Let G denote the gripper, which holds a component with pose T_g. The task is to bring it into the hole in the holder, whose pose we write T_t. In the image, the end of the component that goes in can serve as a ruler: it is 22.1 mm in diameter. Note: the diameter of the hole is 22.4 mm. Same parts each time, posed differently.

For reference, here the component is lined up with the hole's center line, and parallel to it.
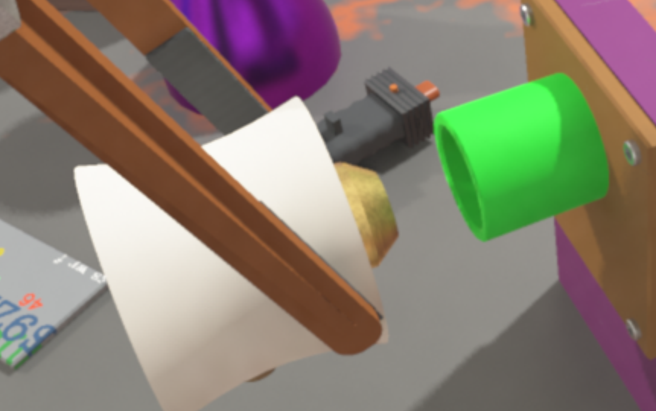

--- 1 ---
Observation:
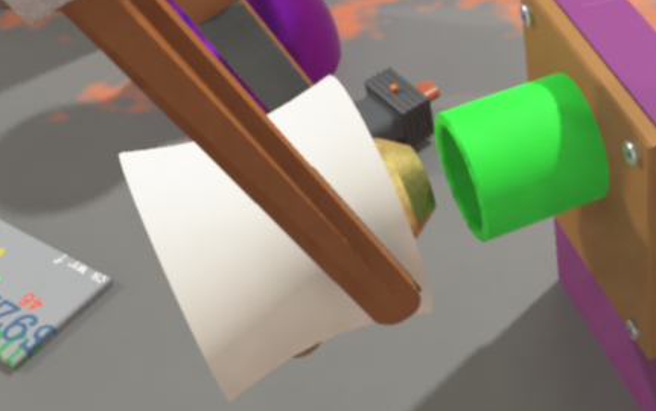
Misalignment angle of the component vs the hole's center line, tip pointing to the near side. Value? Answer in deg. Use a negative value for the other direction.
0

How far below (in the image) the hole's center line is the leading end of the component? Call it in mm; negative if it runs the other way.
-3

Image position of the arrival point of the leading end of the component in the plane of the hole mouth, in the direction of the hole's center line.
(452, 166)

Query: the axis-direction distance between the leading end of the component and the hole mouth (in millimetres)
7

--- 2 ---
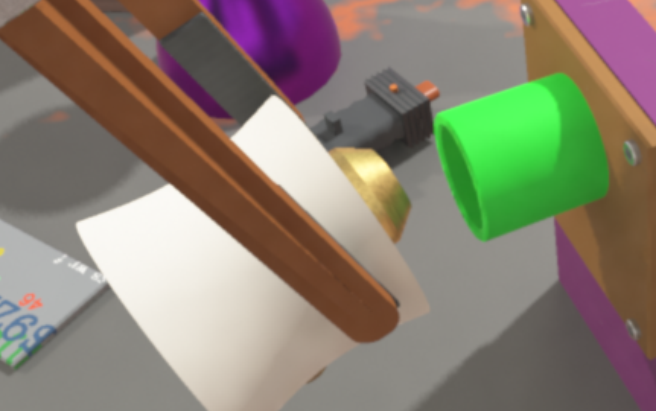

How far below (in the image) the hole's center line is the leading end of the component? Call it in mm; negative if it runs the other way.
-5

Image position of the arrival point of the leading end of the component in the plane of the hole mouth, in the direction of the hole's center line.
(455, 155)

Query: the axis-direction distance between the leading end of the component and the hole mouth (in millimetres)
14

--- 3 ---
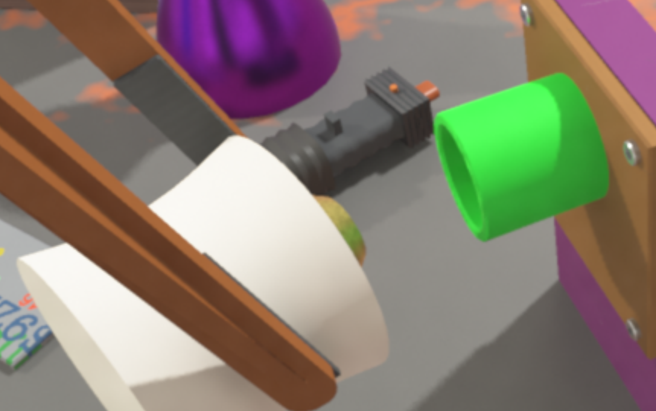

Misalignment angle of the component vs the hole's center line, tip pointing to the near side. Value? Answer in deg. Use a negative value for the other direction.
-13

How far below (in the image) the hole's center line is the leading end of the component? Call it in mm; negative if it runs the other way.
+1

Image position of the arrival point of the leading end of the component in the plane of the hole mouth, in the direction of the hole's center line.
(465, 183)

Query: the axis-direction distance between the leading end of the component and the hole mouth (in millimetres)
26

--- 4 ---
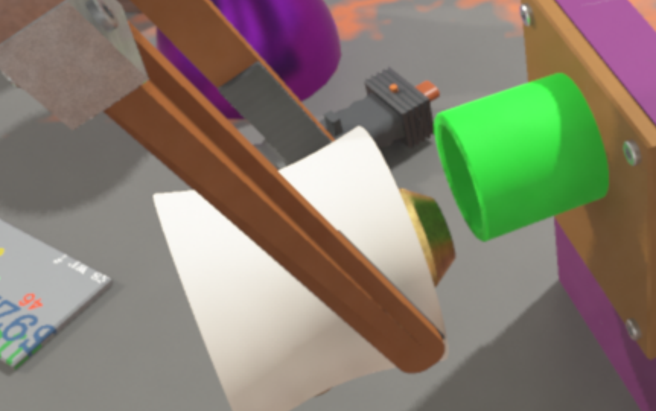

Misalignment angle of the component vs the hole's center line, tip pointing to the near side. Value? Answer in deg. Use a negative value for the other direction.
0

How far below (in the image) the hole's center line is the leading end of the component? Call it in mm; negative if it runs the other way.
+9

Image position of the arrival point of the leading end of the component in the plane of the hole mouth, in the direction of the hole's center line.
(466, 219)

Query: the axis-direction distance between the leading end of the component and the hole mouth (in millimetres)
5

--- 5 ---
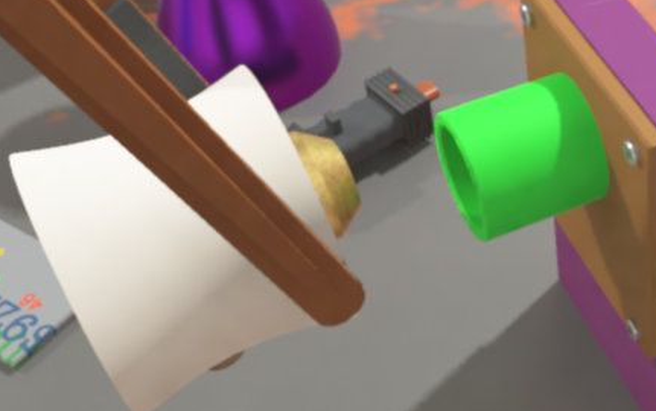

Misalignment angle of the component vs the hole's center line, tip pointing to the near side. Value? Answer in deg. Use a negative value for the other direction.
-2

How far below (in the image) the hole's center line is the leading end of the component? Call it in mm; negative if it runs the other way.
-9

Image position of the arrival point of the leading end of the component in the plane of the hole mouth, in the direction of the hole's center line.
(453, 135)

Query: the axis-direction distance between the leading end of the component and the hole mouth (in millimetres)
22

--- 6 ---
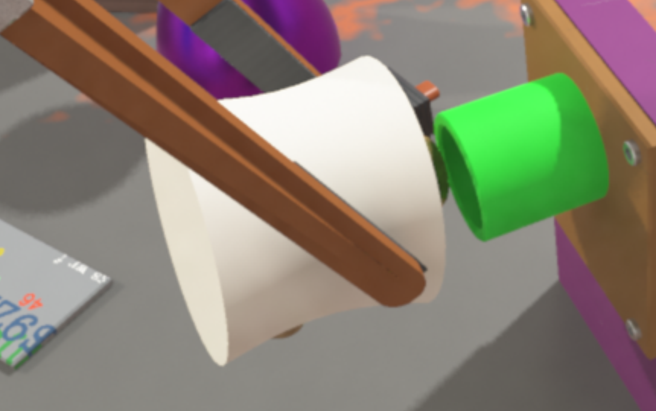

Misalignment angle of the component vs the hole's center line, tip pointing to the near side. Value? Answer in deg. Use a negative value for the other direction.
-10

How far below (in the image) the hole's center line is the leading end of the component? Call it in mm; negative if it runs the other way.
-3

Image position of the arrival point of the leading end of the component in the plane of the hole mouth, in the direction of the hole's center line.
(449, 165)

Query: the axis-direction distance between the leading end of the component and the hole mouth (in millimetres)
3

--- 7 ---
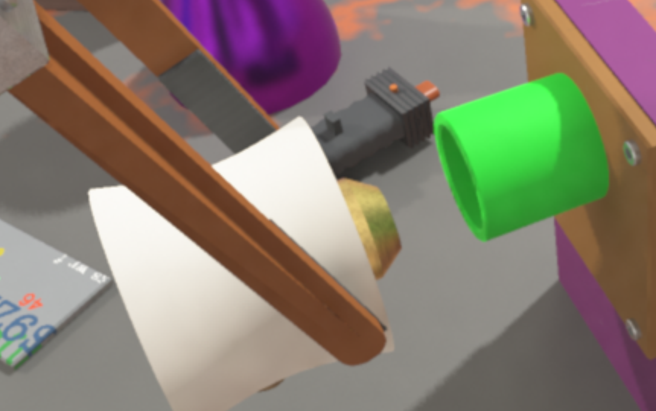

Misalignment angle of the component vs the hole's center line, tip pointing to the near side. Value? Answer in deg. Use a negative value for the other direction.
0

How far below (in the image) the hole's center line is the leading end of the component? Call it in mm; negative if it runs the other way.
+3

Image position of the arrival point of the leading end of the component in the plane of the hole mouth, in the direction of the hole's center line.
(456, 193)

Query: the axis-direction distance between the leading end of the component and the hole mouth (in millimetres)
15
